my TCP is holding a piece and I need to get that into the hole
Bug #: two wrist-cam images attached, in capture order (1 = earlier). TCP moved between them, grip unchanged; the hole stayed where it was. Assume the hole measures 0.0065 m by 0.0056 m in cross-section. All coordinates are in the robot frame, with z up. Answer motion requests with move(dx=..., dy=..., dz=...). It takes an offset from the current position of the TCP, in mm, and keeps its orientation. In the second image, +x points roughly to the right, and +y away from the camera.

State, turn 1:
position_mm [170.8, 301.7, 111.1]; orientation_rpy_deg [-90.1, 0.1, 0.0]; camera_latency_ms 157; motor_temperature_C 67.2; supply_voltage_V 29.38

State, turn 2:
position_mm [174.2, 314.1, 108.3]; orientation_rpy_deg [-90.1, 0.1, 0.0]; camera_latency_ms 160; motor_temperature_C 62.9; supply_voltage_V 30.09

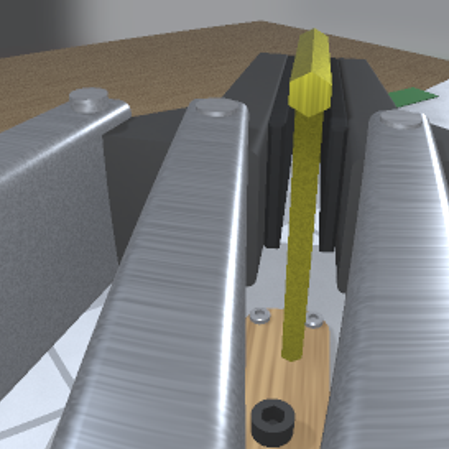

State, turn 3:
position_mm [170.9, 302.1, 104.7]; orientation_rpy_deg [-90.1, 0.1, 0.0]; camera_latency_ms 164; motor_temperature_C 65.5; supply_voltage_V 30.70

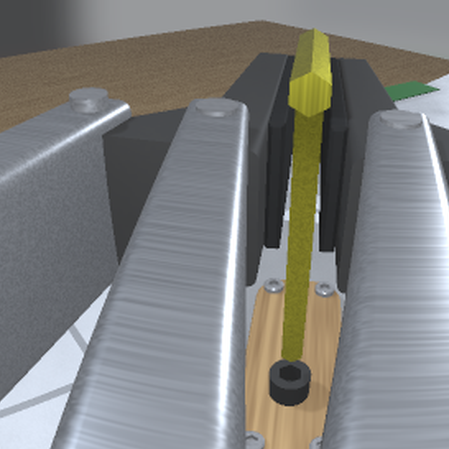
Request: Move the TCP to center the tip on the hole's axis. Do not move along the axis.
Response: move(dx=0.0, dy=0.1, dz=0.0)
